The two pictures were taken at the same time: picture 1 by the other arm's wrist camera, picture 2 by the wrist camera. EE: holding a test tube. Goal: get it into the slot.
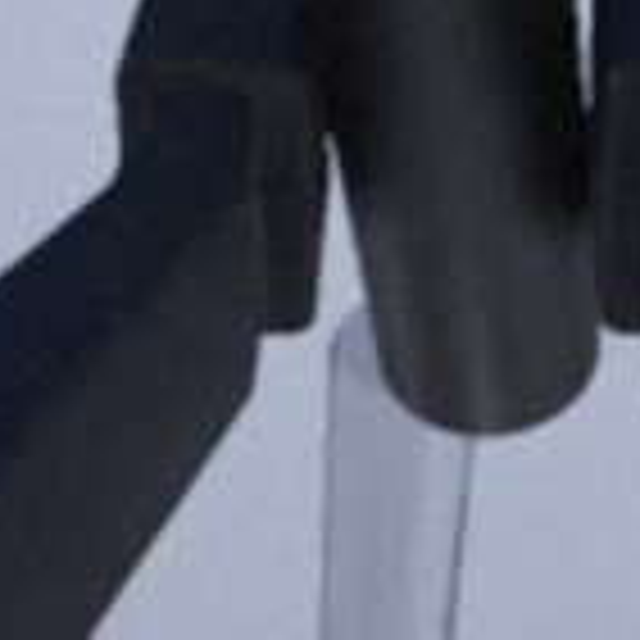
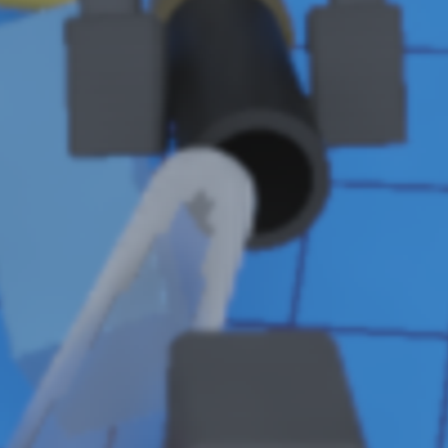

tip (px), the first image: [407, 344]
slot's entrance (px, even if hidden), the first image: [489, 344]
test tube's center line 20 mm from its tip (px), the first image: [394, 529]
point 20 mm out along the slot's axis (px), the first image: [511, 499]
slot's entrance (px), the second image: [257, 182]
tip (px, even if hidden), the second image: [201, 200]
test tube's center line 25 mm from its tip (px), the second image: [171, 275]
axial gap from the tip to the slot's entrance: 1.0 mm
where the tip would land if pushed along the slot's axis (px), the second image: [200, 196]
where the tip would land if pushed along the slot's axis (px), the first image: [405, 335]
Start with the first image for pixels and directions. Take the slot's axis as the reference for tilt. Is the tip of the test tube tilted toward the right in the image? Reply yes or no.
yes
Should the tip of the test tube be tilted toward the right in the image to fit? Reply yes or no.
no
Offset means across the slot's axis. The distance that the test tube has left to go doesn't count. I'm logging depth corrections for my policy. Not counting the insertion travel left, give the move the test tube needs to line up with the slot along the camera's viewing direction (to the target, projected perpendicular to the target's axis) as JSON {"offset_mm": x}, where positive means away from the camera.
{"offset_mm": -1.7}
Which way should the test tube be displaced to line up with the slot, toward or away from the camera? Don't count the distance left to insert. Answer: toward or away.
toward
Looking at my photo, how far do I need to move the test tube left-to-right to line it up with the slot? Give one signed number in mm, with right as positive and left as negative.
+5.0 mm
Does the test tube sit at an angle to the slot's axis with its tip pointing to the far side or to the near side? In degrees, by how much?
far side, 6.6°
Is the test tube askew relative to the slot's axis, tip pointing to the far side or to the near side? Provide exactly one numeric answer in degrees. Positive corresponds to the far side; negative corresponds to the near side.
6.6
